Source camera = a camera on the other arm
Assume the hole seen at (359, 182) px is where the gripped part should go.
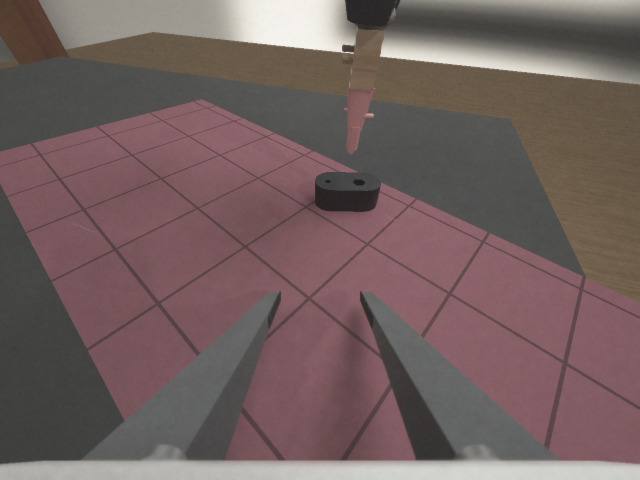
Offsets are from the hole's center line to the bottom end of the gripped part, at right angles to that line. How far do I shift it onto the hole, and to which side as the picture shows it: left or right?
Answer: 8 mm to the right

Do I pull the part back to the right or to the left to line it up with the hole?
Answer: right

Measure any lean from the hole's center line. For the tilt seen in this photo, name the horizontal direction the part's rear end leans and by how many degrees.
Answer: Right, 2°

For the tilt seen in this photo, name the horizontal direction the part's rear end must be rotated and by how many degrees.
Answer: Left, 2°
